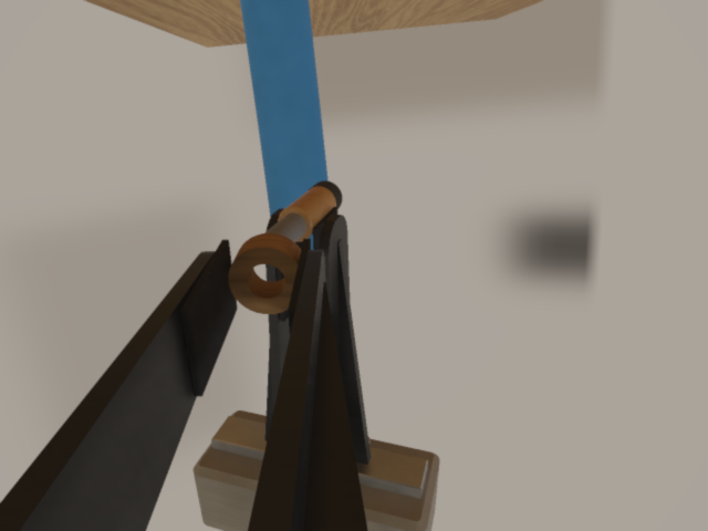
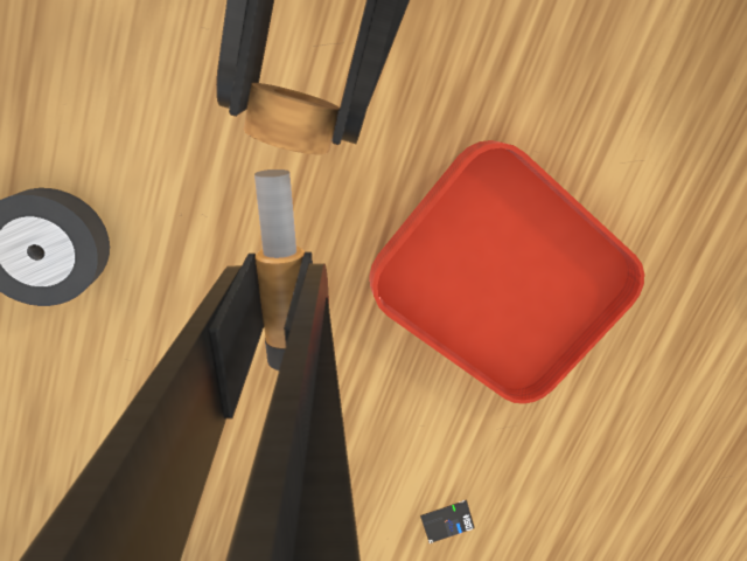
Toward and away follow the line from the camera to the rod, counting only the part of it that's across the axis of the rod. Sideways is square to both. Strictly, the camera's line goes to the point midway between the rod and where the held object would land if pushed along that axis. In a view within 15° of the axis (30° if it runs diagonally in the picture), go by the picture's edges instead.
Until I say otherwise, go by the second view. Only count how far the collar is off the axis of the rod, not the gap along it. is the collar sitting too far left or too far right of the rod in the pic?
too far right
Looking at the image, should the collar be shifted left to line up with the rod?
Yes
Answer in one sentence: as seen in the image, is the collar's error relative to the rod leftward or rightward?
Its error is rightward.
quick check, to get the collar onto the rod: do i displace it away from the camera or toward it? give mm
away from the camera, 2 mm
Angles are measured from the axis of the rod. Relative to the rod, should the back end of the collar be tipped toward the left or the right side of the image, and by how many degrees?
Toward the left side, 17 degrees
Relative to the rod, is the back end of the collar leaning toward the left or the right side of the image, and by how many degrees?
Toward the right side, 17 degrees
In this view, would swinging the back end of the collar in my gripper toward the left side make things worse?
No
